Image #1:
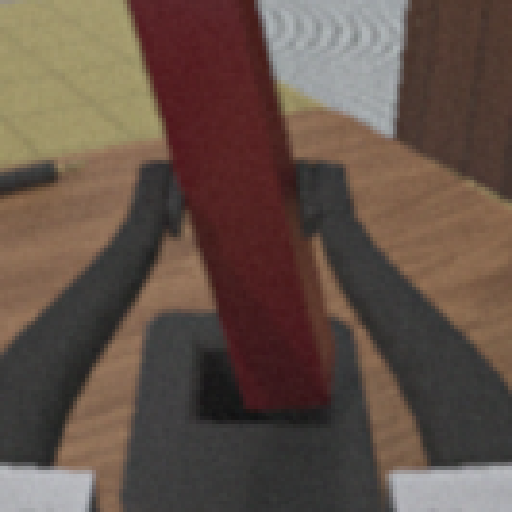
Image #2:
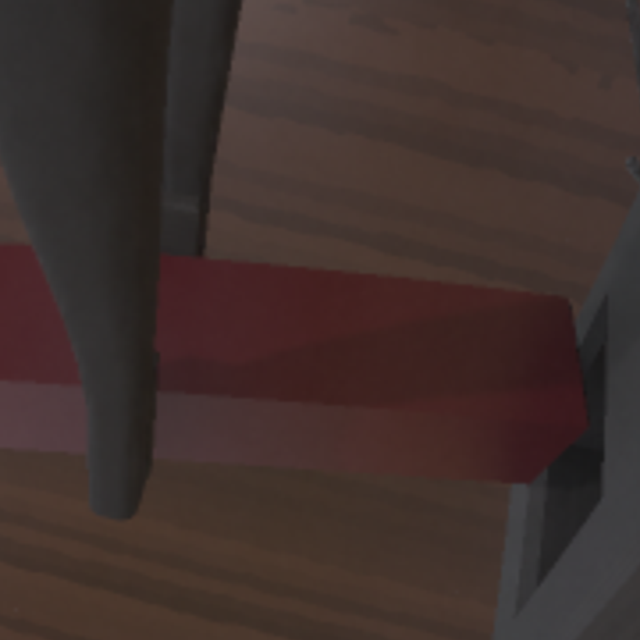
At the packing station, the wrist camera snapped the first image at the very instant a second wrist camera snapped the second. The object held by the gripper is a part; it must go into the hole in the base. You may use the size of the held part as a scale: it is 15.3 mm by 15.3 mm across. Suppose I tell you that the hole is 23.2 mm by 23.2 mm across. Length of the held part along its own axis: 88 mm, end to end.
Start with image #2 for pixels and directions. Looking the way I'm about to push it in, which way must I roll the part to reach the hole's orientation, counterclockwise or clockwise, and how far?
Counterclockwise, 8°.

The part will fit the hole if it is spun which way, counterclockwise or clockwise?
counterclockwise

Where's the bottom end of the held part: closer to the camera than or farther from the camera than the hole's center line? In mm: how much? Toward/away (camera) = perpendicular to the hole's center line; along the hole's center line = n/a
farther, 0.9 mm

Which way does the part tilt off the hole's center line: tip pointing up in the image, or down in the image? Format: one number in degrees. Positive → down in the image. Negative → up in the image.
-9

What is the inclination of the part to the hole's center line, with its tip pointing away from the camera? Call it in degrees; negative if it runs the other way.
12

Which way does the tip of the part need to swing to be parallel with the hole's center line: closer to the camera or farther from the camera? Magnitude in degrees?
closer, 12°

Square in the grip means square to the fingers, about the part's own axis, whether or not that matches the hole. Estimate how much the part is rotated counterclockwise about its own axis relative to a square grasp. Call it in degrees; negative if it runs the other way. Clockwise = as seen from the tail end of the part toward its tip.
-8

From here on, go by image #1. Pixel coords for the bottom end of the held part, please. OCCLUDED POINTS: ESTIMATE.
x=293, y=380

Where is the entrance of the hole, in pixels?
x=260, y=378

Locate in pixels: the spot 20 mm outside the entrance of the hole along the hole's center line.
x=266, y=293

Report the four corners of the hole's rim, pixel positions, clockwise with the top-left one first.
x=202, y=340, x=317, y=344, x=326, y=419, x=197, y=416

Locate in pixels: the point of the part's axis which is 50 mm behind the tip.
x=234, y=155

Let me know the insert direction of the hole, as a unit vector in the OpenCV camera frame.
[-0.04, 0.93, 0.35]

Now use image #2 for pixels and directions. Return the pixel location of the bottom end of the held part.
x=554, y=393

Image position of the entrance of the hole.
x=562, y=460

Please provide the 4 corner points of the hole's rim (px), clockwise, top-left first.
x=602, y=313, x=595, y=493, x=520, y=600, x=536, y=434

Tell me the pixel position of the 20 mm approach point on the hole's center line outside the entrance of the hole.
x=388, y=415

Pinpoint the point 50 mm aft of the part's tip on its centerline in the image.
x=95, y=354

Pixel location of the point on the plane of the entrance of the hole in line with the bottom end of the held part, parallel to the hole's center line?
x=576, y=399

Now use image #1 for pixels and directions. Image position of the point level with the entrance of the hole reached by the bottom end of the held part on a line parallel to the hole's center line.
x=292, y=391

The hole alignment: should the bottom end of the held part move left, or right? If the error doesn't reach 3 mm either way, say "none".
left

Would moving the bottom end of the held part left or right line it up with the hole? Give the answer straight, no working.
left
